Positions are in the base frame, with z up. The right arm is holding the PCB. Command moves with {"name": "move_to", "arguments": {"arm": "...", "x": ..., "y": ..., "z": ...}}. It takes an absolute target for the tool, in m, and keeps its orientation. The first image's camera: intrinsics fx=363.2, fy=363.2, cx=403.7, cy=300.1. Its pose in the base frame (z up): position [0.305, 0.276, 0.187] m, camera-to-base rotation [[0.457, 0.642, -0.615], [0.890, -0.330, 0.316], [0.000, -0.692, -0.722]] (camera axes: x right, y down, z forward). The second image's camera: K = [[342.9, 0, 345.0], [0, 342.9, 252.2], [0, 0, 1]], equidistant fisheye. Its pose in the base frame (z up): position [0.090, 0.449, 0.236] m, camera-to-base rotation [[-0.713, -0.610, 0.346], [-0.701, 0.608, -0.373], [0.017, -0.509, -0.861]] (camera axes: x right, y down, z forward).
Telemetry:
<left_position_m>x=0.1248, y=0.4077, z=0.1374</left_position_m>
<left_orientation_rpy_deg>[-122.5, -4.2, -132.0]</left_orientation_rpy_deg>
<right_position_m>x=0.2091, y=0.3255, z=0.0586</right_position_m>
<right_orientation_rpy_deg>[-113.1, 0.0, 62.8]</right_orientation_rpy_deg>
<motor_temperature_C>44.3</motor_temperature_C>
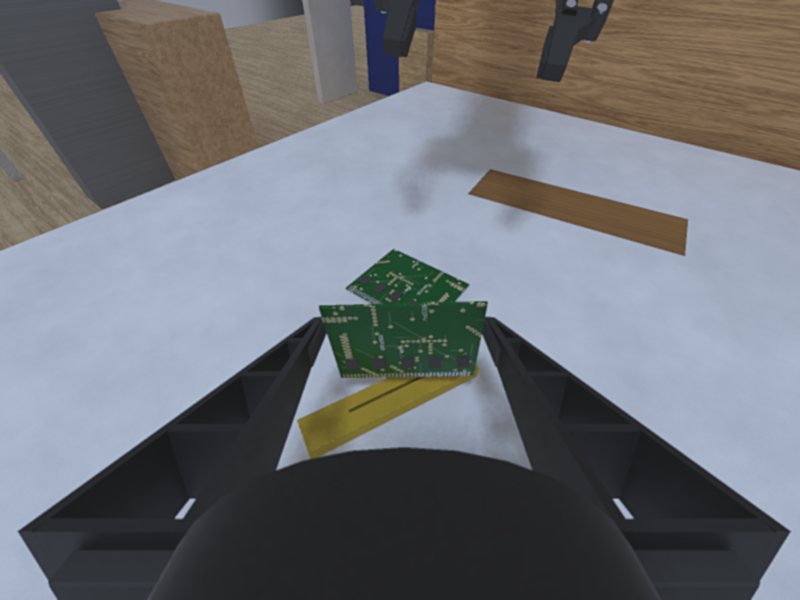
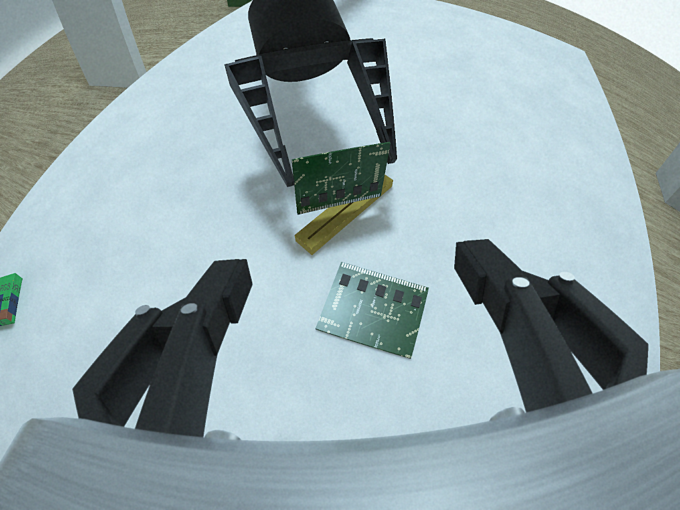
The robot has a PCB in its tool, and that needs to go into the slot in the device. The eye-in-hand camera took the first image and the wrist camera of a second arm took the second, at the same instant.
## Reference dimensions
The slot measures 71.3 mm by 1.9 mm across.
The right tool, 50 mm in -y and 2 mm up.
{"name": "move_to", "arguments": {"arm": "right", "x": 0.2091, "y": 0.2755, "z": 0.0606}}
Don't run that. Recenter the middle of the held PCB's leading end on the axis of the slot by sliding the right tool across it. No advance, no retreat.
{"name": "move_to", "arguments": {"arm": "right", "x": 0.2084, "y": 0.3267, "z": 0.0586}}
